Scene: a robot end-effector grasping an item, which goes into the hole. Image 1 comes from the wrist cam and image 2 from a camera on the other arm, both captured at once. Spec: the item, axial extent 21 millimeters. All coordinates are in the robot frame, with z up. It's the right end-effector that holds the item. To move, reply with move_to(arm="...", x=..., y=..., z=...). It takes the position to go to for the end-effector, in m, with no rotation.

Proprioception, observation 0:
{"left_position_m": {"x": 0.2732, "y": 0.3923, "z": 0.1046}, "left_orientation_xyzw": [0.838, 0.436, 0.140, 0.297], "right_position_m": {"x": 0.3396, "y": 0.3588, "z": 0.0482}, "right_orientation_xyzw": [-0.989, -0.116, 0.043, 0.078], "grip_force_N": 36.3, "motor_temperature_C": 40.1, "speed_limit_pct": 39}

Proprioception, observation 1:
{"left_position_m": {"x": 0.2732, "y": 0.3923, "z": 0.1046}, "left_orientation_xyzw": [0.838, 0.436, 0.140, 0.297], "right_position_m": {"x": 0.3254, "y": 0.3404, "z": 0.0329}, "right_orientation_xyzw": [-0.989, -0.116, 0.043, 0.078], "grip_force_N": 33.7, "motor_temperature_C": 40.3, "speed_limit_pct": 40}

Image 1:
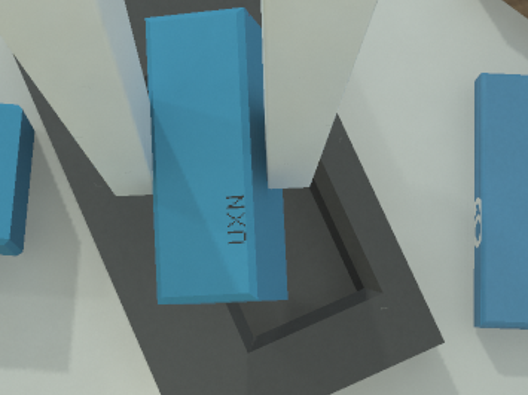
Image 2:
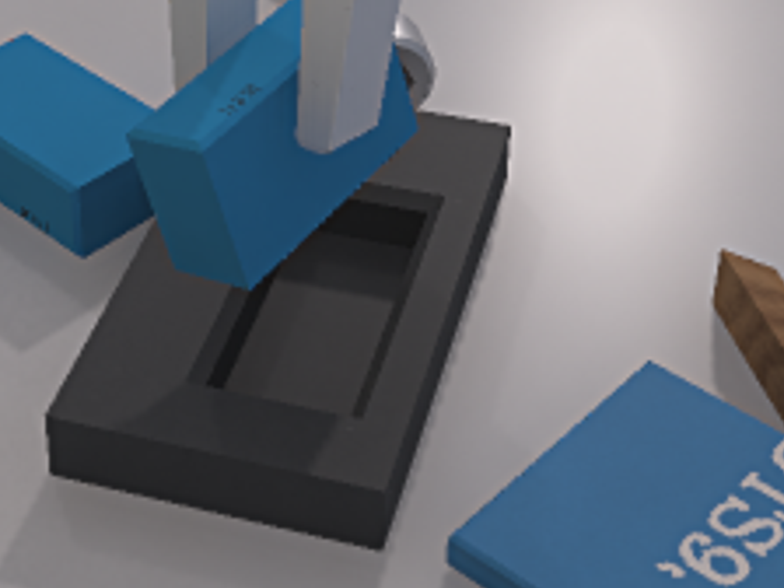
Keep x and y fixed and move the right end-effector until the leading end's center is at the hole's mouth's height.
move_to(arm="right", x=0.3254, y=0.3404, z=0.0210)

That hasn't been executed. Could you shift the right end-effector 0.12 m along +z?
move_to(arm="right", x=0.3254, y=0.3404, z=0.1529)

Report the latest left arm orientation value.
[0.838, 0.436, 0.140, 0.297]
